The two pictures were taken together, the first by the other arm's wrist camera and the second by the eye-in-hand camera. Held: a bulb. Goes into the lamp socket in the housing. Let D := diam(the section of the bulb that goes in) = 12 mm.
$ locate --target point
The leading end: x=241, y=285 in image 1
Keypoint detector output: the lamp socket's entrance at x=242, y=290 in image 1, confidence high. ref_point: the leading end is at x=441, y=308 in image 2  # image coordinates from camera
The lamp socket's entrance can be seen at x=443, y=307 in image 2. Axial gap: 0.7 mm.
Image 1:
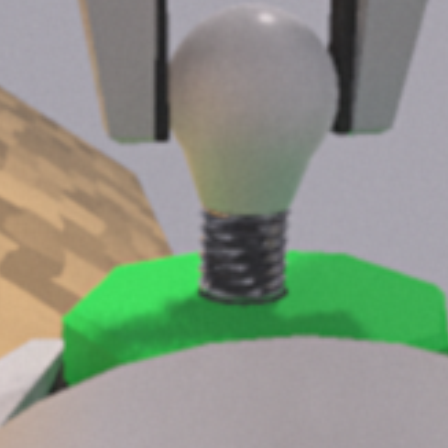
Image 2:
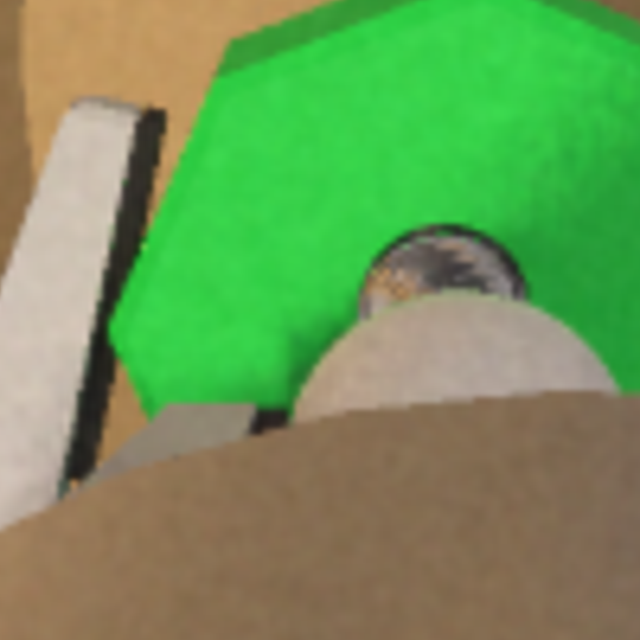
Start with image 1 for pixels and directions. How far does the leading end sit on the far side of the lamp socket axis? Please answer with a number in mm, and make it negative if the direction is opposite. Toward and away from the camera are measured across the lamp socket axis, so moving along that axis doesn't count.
0
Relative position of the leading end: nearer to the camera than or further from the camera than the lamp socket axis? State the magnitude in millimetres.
0 mm
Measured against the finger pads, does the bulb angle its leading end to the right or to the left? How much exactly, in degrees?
1° left
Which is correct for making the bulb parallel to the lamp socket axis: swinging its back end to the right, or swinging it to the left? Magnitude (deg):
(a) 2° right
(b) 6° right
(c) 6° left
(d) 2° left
d
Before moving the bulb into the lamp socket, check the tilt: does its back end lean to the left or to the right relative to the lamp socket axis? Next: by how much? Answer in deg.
2° right
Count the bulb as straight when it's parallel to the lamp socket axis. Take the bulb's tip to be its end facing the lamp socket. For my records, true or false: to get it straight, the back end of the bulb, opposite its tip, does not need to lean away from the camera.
False
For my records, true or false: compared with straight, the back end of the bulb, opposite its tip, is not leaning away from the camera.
True
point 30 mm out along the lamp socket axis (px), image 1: x=244, y=59
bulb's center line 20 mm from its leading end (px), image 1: x=248, y=138
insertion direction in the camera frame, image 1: [0.00, 0.94, 0.35]
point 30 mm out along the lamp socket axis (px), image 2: x=459, y=454
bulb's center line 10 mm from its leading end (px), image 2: x=448, y=364
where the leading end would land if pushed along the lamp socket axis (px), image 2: x=441, y=305
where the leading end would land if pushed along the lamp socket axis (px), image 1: x=241, y=290
